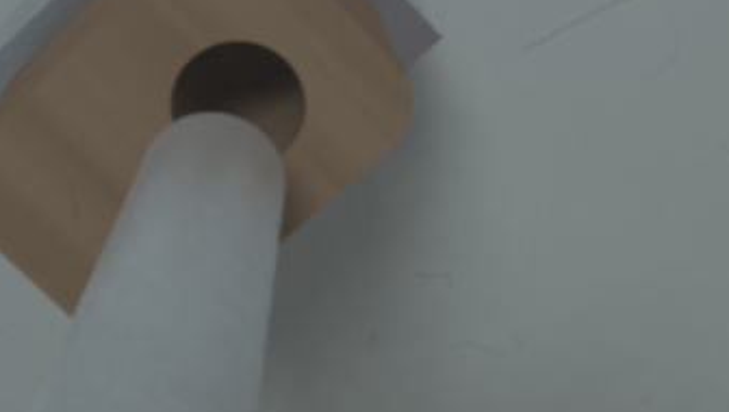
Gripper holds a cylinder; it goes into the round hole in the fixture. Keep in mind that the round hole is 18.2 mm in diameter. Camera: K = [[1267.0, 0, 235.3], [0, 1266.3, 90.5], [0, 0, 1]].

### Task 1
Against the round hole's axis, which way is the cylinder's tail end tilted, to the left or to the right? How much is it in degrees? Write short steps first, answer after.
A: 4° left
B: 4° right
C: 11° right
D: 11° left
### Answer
Tip at (214, 176)
50 mm back along its center line: (157, 379)
If it were straight, that would be at (201, 383)
The difference has a component of 44.2 px to the left
At about 11.44 px/mm, that's 44.2 / 11.44 = 3.9 mm
Its tail end leans asin(3.9 / 50) = 4° that way, so its tip points to the right
So: A
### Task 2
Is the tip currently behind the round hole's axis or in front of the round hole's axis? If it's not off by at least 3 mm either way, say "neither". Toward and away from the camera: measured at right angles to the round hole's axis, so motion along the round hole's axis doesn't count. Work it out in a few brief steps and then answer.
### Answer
Tip at (214, 176), round hole at (237, 106)
Gap along the axis ≈ 13.6 mm
Pushed straight in, it lands at (216, 140)
Its miss has a component of 35.2 px away from the viewer
Scale that way ≈ 7.03 px/mm
Offset = 35.2 / 7.03 = 5.0 mm
So: behind
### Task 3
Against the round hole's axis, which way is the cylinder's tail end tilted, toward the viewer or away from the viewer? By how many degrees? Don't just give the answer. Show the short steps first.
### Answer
Tip at (214, 176)
50 mm back along its center line: (157, 379)
If it were straight, that would be at (201, 383)
The difference has a component of 1.8 px toward the viewer
At about 10.14 px/mm, that's 1.8 / 10.14 = 0.2 mm
Its tail end leans asin(0.2 / 50) = 0° that way
So: 0°
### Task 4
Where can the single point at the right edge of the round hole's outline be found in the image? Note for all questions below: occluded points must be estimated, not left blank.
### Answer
(305, 109)
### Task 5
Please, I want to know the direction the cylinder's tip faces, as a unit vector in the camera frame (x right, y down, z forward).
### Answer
[0.08, -0.29, 0.95]
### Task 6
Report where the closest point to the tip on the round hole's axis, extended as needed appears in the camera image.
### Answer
(237, 140)
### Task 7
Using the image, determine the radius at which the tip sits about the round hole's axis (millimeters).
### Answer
5.7
